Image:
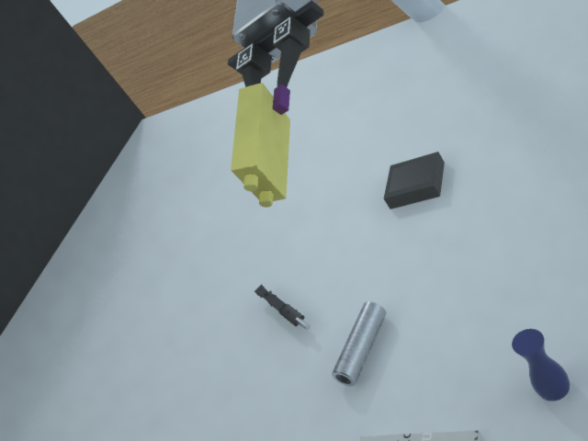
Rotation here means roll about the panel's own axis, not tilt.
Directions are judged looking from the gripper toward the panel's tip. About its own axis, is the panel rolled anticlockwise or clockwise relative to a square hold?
anticlockwise
